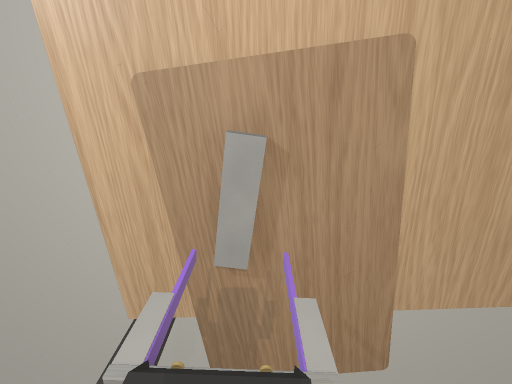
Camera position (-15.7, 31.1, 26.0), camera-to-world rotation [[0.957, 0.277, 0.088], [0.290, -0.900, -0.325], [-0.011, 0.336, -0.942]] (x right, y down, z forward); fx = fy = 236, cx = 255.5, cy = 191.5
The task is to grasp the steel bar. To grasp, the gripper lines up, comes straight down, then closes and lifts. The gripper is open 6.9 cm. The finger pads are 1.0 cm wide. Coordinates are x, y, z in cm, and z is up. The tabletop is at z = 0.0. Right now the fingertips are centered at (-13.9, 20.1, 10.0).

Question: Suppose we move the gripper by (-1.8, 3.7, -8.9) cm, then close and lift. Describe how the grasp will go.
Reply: It swings in the fingers, since they grip too far from its center of mass.
